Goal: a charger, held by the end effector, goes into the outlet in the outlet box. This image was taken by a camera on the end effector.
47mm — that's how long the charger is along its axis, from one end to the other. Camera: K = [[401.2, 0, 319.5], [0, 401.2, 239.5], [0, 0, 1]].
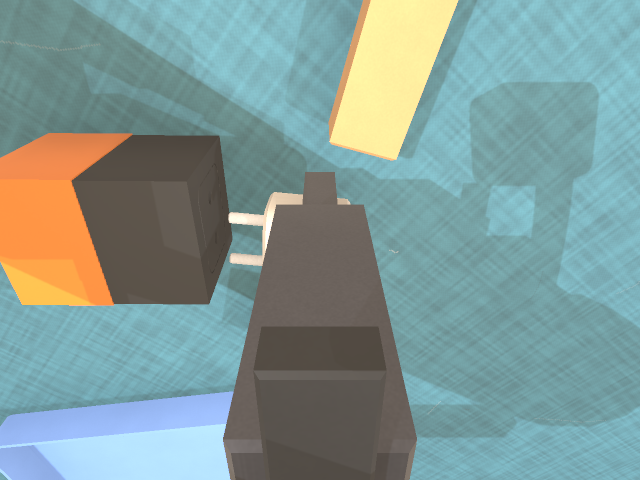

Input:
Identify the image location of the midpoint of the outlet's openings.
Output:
(213, 218)

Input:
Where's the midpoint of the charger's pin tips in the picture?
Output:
(229, 238)

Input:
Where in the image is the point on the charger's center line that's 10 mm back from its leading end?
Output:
(254, 240)

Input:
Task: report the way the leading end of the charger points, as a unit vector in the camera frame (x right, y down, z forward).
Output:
[-1.00, -0.09, -0.01]

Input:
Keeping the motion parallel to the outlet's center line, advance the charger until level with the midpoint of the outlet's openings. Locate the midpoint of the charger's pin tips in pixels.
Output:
(210, 238)

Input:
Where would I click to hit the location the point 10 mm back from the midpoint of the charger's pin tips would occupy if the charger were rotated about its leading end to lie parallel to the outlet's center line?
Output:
(254, 238)

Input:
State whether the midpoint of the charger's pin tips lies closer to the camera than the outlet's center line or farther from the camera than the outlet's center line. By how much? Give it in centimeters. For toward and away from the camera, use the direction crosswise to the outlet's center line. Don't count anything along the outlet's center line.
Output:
0.50 cm closer

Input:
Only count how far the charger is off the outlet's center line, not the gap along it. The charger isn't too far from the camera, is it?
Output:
No, it isn't.

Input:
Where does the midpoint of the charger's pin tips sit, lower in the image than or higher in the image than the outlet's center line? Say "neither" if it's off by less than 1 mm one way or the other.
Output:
lower

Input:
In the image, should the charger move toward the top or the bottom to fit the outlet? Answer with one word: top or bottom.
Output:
top
